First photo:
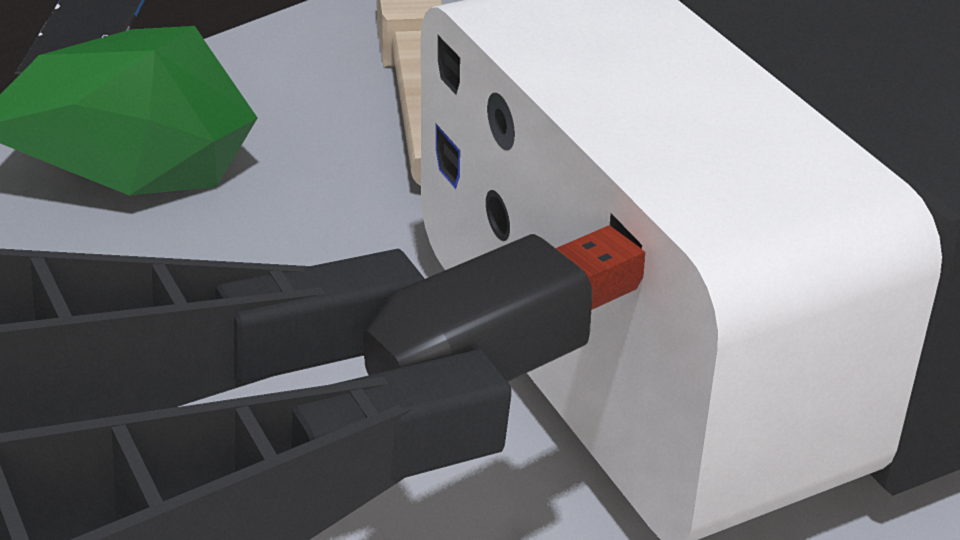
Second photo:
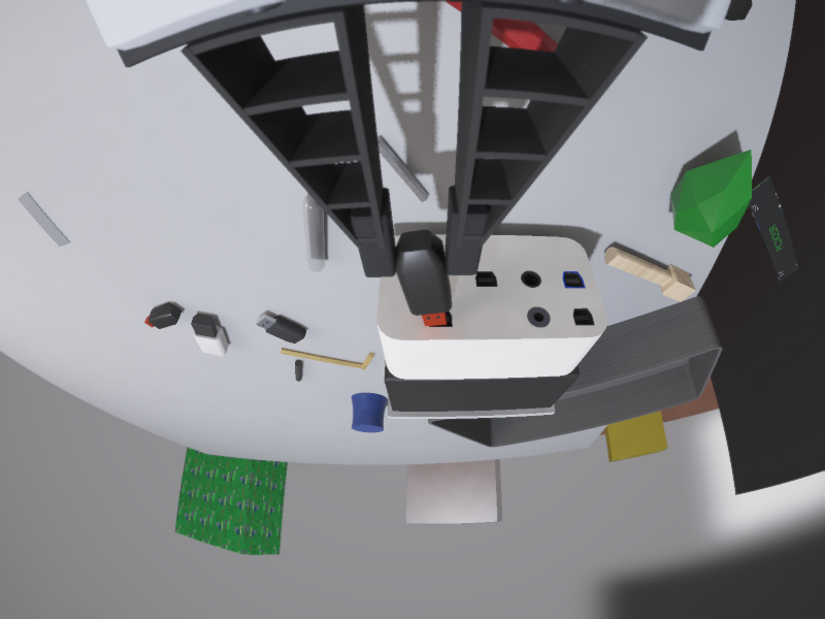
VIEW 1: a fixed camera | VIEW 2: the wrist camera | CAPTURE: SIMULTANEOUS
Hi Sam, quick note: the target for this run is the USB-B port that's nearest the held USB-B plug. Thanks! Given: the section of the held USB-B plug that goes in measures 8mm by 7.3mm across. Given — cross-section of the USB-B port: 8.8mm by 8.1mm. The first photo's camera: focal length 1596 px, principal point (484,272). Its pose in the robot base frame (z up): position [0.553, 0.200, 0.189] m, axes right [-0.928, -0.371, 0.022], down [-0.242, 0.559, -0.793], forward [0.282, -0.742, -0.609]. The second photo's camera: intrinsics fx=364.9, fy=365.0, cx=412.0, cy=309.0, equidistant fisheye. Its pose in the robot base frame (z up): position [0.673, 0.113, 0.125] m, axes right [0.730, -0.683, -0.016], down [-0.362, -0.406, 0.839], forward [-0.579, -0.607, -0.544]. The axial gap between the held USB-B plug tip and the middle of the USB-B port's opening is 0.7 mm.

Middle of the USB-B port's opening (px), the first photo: (624,251)
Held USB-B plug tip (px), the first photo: (626,258)
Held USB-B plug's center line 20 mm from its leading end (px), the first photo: (514,309)
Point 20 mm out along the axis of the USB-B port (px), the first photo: (500,288)
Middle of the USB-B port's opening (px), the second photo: (440,317)
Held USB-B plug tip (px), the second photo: (435,317)
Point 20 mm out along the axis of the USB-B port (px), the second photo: (442,285)
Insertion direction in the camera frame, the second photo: [0.03, 0.54, 0.84]
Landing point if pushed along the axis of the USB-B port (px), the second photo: (435,318)
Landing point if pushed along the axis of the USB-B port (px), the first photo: (631,257)
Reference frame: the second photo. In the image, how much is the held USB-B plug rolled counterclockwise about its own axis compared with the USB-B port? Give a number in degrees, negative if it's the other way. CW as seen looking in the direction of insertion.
1
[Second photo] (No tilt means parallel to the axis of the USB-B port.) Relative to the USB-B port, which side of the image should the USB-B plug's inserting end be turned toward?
Left
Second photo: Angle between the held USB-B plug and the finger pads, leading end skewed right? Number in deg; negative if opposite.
9
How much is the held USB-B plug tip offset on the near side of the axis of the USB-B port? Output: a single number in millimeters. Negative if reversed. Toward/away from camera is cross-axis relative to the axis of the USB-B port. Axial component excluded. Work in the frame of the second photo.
0.3
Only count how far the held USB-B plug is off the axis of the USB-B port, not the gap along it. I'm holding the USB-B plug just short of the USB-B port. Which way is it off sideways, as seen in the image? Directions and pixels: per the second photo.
Left.
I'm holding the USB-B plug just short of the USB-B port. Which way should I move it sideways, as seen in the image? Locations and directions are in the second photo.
Right.
